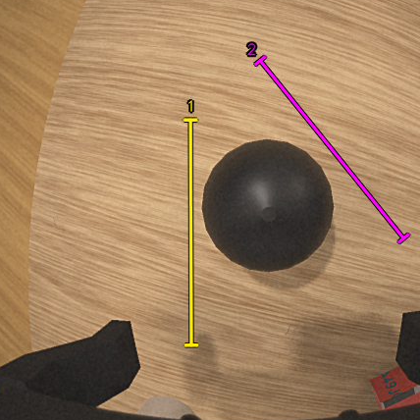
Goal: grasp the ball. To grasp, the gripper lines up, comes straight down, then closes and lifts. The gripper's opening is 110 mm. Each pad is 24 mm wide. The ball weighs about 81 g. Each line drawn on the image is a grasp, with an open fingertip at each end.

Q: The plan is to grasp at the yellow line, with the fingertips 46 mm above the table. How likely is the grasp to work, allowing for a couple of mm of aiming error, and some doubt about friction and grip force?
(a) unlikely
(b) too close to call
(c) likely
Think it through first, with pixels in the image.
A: Open fingertips: (191, 345) and (190, 119)
Way in: clear.
The fingers overlap it by 6 mm from their tips.
They only catch its edge, so the first finger pushes it aside.
Answer: a
